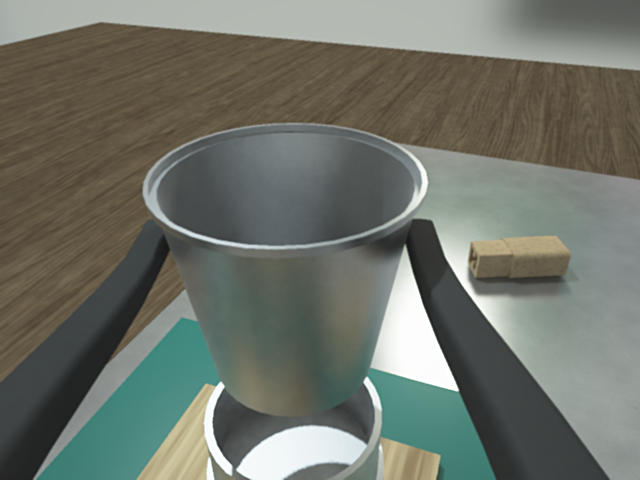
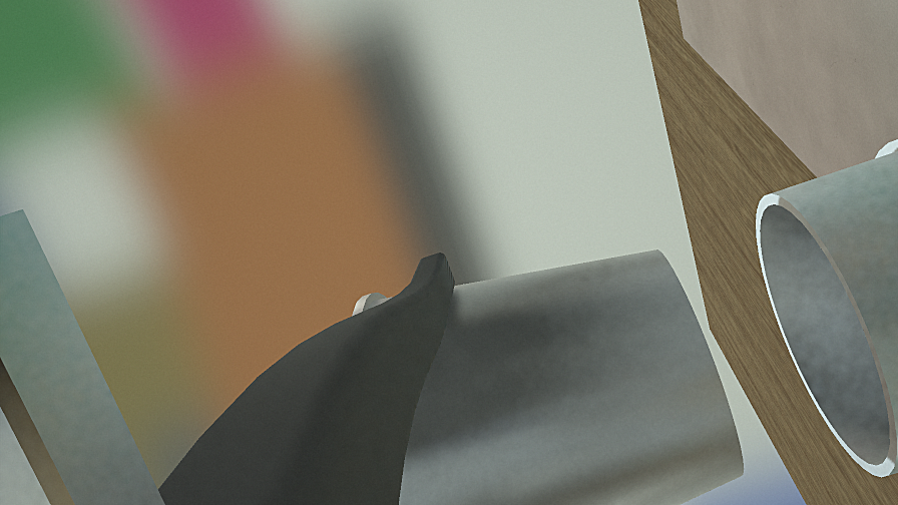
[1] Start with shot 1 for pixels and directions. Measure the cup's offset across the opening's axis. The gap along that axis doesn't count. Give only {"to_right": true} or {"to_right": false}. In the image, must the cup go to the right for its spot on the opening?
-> {"to_right": false}
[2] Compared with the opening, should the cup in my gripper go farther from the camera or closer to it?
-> It should go closer to the camera.
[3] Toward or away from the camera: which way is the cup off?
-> Away from the camera
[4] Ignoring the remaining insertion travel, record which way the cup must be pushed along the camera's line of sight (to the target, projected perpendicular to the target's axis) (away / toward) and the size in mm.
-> Toward, 2.3 mm
